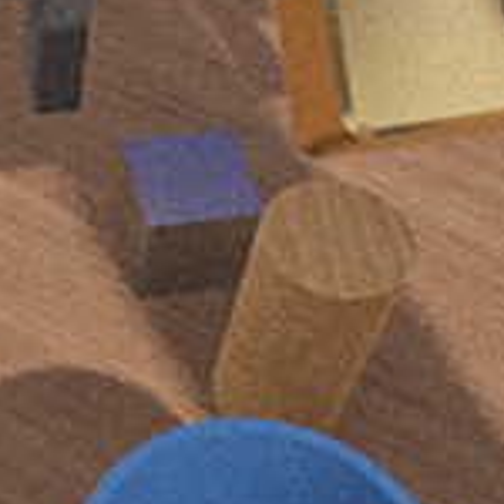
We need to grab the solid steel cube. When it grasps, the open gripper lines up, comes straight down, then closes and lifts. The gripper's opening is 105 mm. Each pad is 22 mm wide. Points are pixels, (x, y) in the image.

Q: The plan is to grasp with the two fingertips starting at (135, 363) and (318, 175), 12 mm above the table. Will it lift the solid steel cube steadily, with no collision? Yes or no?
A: No
